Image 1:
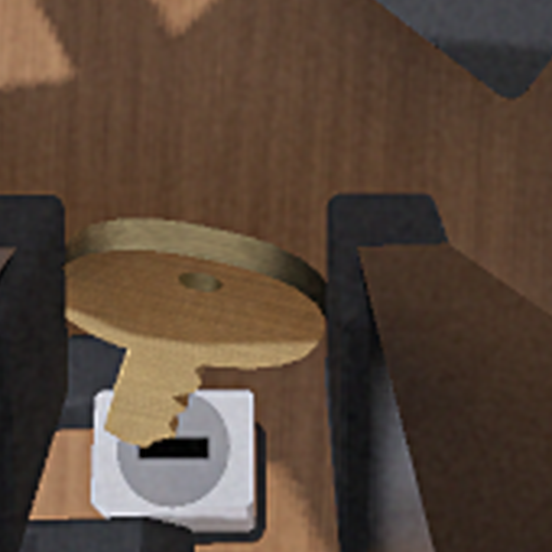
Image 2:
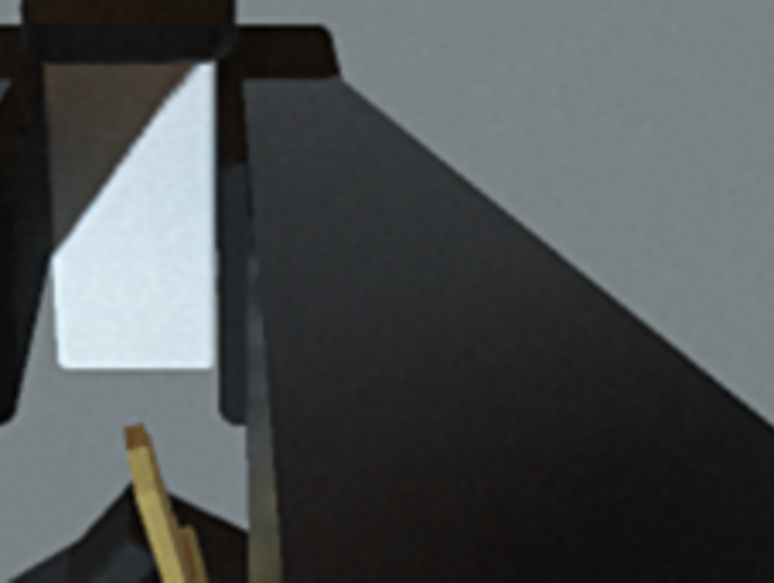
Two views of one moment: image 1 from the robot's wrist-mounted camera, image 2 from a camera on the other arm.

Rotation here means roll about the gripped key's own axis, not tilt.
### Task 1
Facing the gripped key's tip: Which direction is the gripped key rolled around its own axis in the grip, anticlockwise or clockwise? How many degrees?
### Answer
9° anticlockwise
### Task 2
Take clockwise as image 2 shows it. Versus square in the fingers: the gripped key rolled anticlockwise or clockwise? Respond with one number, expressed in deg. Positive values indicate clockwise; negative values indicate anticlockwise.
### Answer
-9
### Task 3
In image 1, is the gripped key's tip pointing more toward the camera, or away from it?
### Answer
Away
